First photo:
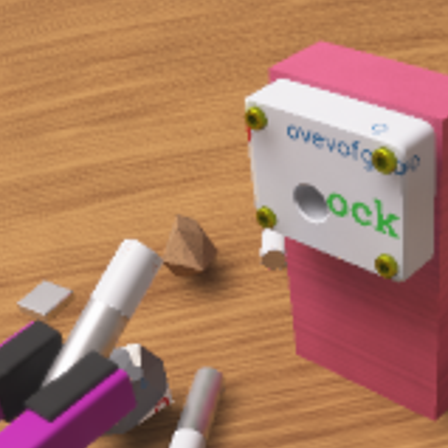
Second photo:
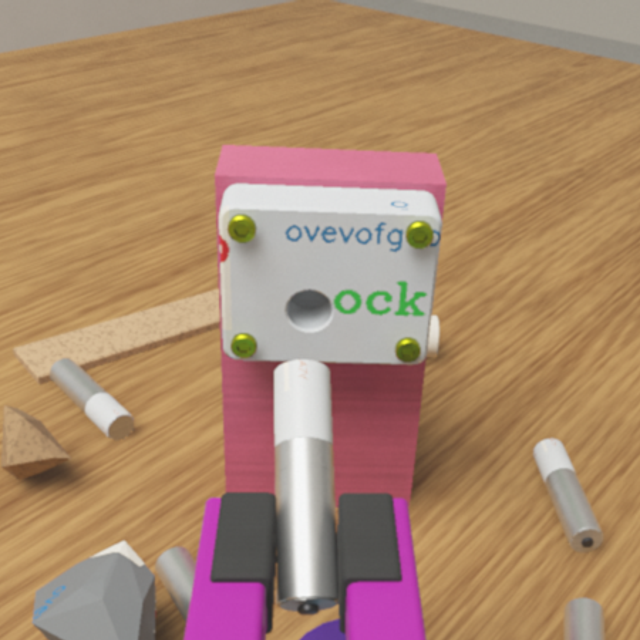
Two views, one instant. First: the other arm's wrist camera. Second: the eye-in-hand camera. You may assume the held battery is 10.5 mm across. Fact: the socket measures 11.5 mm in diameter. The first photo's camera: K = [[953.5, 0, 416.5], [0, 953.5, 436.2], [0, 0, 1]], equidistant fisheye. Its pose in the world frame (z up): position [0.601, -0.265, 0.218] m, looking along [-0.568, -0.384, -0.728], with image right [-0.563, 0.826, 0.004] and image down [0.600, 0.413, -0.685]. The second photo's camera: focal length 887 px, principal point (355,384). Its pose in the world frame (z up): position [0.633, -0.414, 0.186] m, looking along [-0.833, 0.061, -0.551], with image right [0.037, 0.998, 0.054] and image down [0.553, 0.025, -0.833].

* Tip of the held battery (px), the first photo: (144,249)
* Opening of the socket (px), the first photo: (310,203)
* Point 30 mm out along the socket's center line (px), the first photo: (236,257)
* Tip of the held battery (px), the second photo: (301,371)
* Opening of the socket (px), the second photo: (309,310)
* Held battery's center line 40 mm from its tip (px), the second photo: (307,581)
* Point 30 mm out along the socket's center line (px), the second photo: (308,375)
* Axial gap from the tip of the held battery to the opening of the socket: 56.5 mm
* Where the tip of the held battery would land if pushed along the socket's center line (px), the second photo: (304,245)
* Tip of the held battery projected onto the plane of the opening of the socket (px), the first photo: (301,144)
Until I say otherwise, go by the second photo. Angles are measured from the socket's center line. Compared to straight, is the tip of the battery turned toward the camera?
Yes
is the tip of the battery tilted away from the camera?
no
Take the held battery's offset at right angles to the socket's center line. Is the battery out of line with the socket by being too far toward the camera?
Yes
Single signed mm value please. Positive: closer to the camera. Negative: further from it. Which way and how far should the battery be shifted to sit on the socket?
-18.1
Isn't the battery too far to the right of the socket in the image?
No
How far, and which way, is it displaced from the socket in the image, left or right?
1.4 mm left
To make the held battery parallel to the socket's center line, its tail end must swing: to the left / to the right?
Left
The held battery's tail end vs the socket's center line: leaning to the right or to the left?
Right
